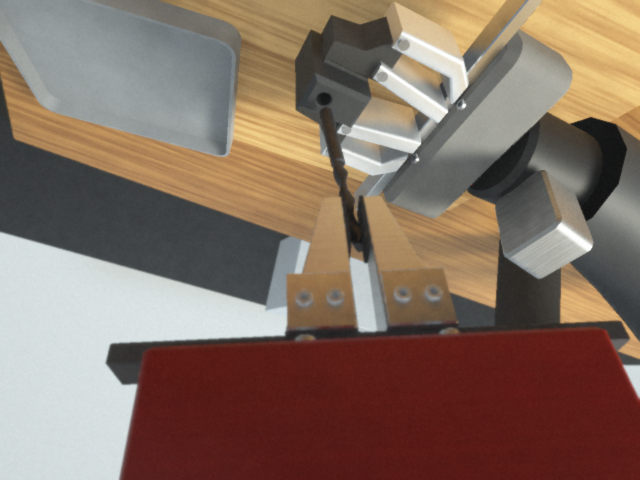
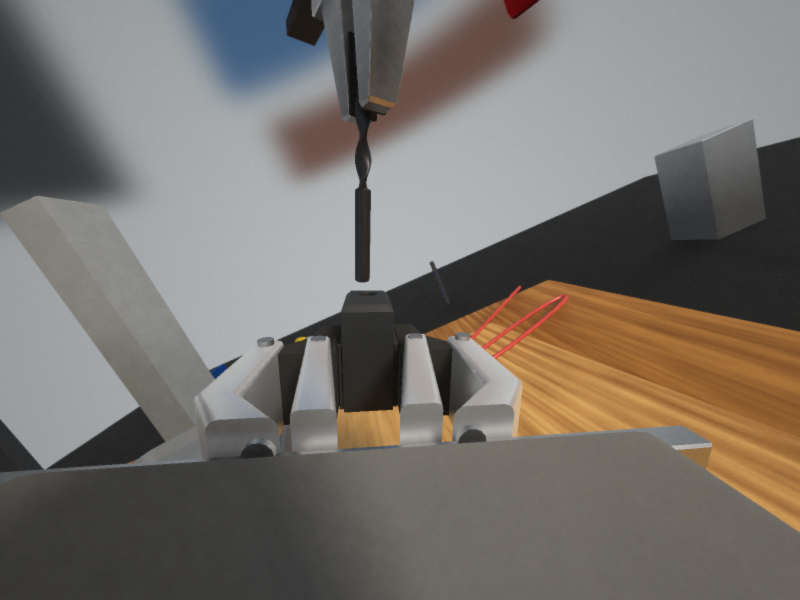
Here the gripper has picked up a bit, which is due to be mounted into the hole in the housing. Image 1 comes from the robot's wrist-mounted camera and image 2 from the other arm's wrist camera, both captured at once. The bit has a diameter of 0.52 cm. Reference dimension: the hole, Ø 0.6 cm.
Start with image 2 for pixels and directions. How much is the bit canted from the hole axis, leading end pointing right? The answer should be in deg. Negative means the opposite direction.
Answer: -1
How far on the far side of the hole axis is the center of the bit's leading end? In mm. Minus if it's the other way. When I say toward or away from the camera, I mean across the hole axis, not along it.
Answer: -1.4
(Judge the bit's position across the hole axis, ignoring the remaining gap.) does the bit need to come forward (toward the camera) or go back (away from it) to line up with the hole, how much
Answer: back, 1.4 mm
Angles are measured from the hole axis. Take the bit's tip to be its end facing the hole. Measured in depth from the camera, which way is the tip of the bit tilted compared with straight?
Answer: Away from the camera
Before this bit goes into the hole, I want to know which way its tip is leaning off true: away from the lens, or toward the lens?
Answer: Away from the lens
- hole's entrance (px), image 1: x=323, y=99
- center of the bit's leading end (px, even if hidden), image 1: x=325, y=112
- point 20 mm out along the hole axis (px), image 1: x=327, y=131
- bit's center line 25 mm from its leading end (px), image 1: x=335, y=154
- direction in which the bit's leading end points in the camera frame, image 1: [-0.14, -0.78, 0.61]
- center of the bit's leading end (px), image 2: x=362, y=280
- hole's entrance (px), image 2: x=367, y=293
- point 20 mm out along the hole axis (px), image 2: x=366, y=237
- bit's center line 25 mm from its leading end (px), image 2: x=362, y=207
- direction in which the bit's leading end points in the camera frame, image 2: [-0.04, 0.95, 0.31]
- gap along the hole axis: 4.9 mm
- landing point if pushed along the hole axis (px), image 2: x=362, y=294
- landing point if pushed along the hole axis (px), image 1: x=324, y=104
